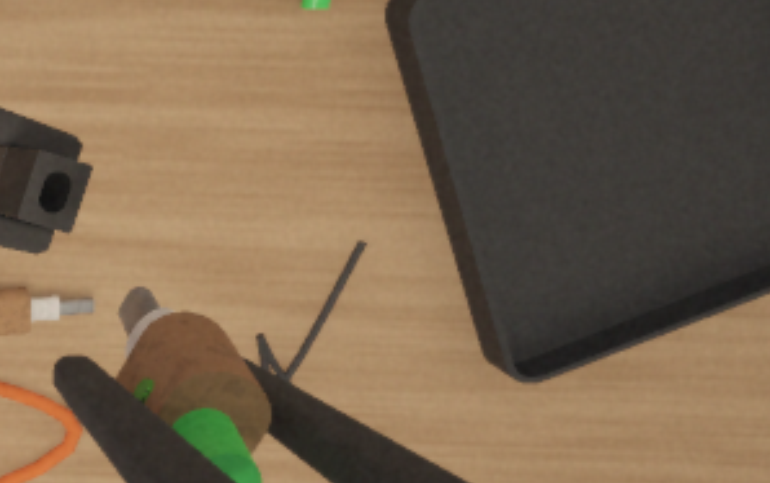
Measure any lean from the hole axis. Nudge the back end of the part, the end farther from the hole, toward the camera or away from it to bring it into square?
Away from it

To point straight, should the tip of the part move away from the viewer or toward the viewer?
toward

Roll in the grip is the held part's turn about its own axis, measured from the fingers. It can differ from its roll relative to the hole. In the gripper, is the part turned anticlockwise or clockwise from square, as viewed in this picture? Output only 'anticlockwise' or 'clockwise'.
clockwise

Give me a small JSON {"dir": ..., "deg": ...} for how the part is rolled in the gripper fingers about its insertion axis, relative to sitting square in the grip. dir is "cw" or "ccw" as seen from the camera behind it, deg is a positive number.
{"dir": "cw", "deg": 19.8}

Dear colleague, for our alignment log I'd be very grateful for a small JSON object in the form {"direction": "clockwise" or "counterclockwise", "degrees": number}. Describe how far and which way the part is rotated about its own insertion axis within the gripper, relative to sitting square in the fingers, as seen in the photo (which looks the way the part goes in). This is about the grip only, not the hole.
{"direction": "clockwise", "degrees": 19.8}

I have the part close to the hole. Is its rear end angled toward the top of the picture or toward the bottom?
Bottom

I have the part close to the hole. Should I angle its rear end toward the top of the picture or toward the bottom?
Top

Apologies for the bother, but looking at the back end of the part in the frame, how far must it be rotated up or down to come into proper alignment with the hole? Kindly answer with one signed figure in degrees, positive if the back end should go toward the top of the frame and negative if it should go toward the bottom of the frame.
+15.3°

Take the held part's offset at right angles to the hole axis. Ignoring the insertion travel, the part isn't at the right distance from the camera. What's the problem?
It's too far from the camera.

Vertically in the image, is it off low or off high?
Low

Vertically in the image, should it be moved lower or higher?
Higher
